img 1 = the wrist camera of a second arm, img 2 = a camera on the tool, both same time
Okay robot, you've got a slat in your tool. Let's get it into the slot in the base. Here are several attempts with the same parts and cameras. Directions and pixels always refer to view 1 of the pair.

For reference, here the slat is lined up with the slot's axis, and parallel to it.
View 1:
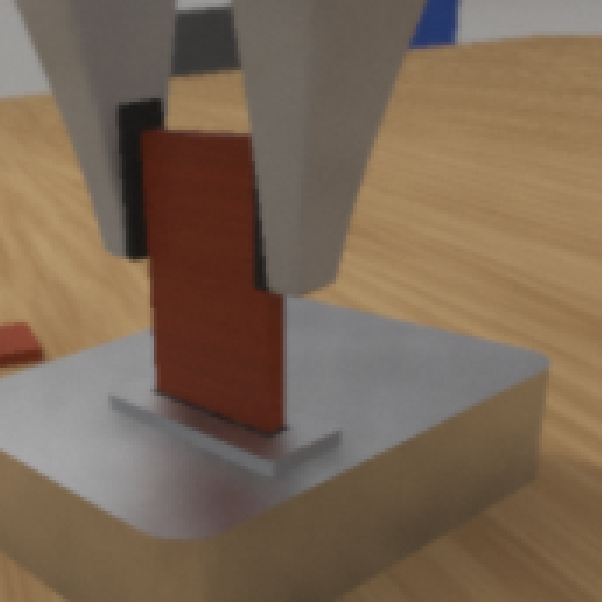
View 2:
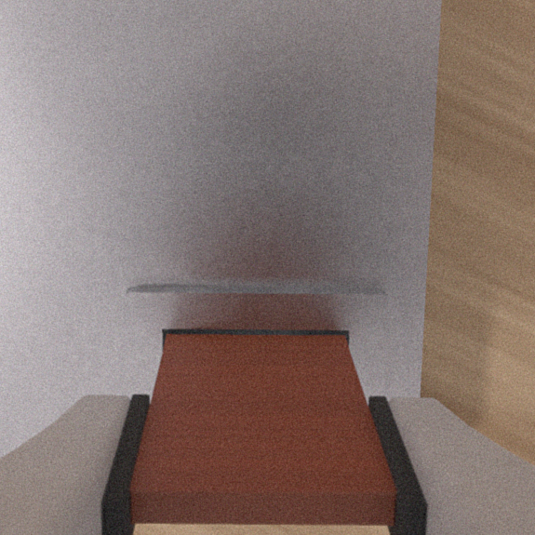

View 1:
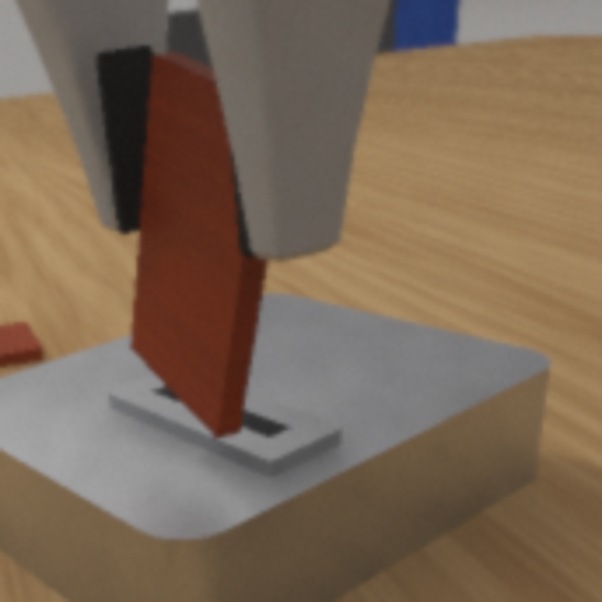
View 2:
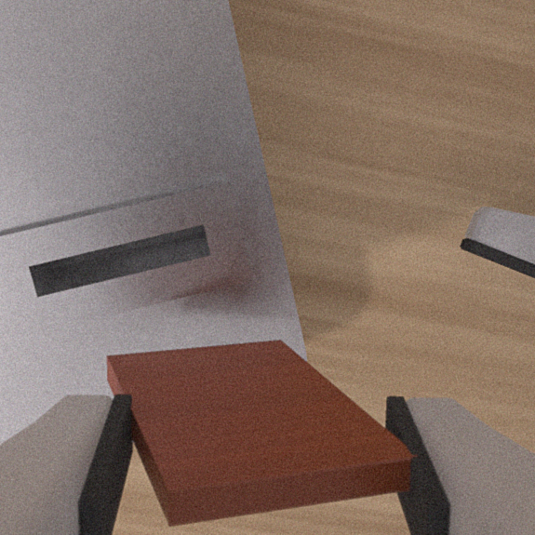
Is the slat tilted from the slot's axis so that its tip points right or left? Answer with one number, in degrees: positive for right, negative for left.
-8
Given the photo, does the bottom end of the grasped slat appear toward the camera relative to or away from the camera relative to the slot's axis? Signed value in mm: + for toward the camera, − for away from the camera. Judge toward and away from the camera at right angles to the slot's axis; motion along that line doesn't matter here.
14.9

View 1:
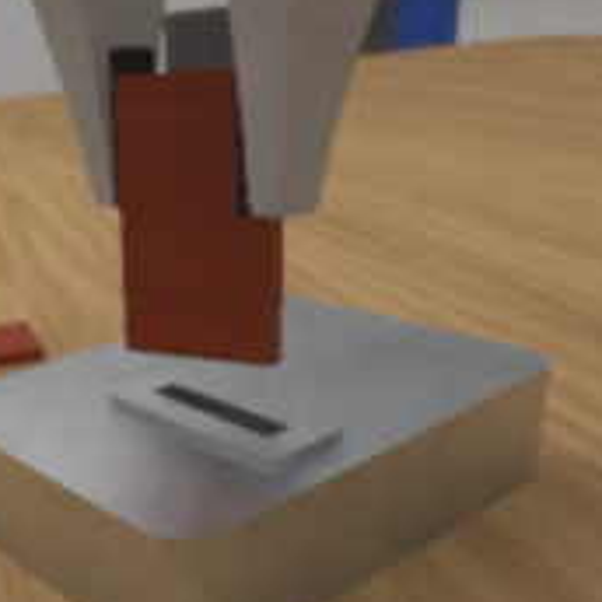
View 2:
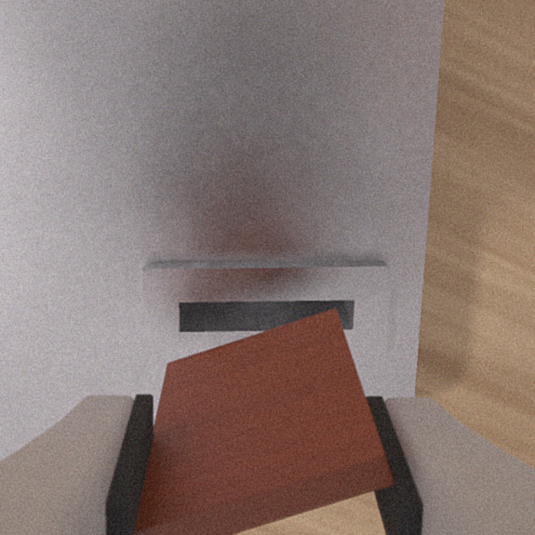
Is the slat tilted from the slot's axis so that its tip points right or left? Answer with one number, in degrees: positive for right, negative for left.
-1
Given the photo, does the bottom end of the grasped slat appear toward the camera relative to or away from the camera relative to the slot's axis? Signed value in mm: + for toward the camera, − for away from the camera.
-1.2

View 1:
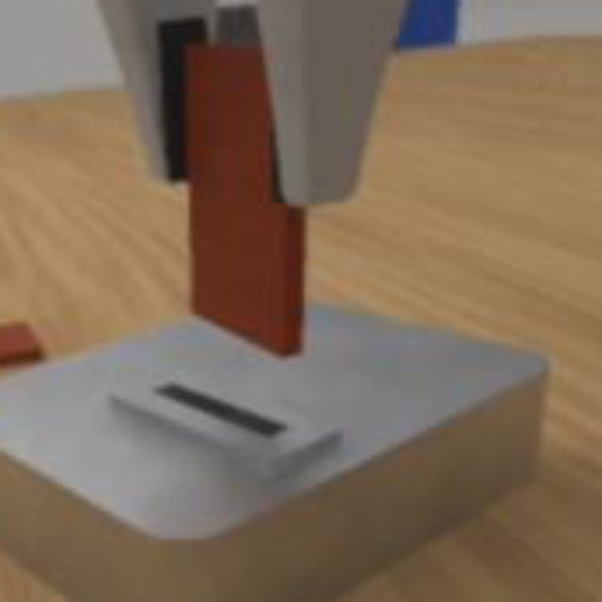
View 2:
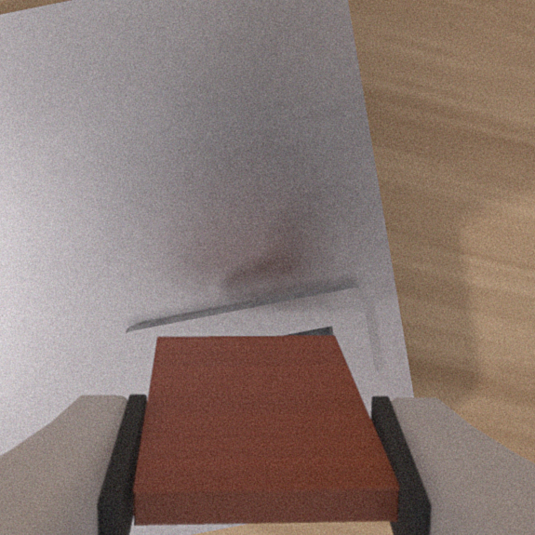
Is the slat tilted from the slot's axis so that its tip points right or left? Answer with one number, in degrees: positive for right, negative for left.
-1
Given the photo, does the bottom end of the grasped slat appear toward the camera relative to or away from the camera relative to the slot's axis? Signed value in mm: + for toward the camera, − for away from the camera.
-3.9

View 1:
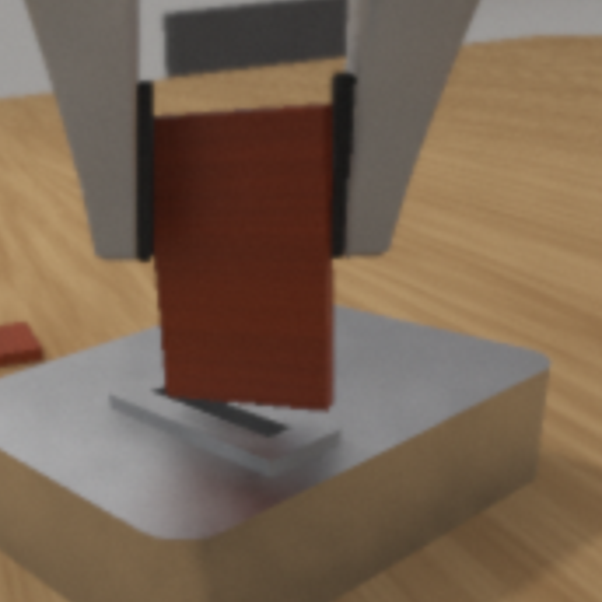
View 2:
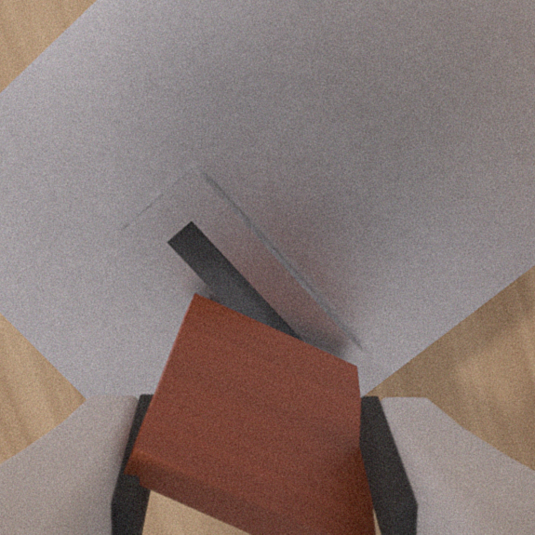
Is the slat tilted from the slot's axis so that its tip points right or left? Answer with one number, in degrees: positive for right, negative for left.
2
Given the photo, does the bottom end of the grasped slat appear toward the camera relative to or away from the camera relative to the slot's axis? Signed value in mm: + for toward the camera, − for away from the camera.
4.5

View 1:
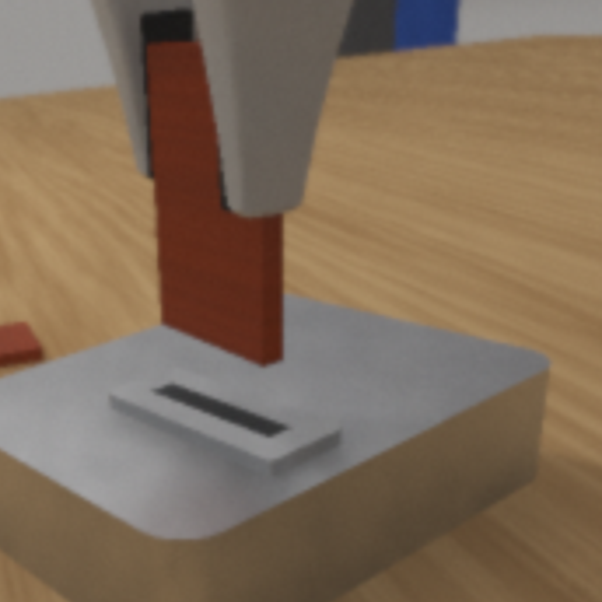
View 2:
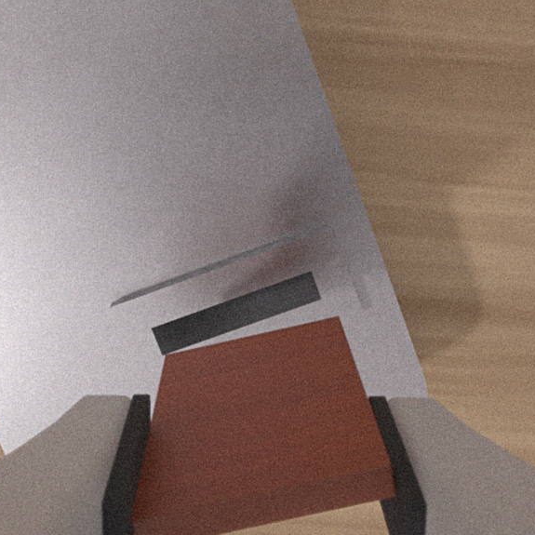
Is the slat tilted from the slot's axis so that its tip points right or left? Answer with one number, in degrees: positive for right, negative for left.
0
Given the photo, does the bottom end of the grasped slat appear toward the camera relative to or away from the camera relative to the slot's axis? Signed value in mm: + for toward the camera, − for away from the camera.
2.7
